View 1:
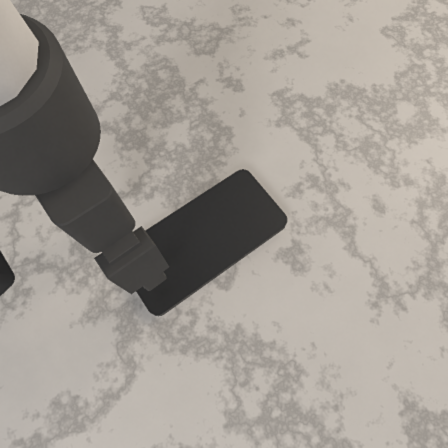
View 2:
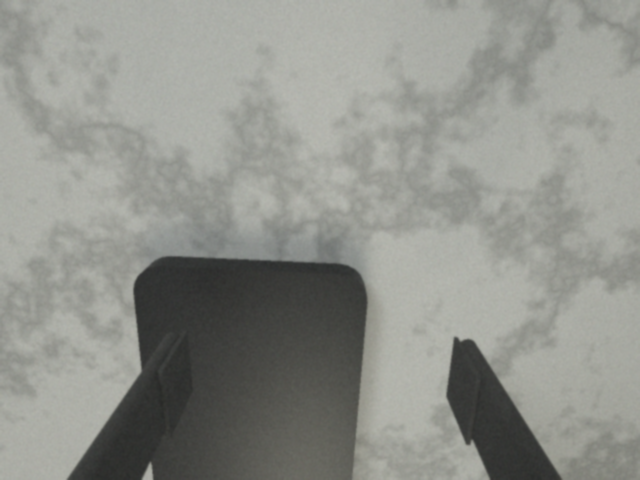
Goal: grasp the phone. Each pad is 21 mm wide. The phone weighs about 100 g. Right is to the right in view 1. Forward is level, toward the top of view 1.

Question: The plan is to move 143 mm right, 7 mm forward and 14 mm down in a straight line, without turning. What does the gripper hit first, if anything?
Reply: Nothing
